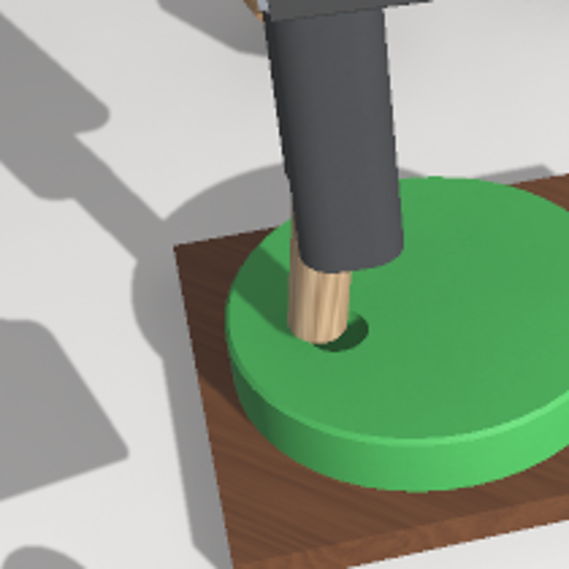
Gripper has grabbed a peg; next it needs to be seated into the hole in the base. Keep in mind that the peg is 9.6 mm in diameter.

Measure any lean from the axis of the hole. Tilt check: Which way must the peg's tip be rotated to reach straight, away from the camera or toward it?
The tip must be rotated 9° toward the camera.
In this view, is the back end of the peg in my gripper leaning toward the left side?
No
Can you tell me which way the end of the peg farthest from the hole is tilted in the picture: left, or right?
Right
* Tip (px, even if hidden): (317, 323)
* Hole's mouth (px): (337, 330)
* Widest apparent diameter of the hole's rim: 62 px
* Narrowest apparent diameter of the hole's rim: 41 px
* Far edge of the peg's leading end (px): (315, 304)
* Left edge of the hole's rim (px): (307, 334)
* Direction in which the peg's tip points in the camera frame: [-0.12, 0.65, 0.75]
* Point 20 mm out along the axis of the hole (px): (326, 235)
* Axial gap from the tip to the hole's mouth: 2 mm
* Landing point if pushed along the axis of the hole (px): (318, 333)
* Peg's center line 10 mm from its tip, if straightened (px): (311, 276)
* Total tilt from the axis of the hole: 11°
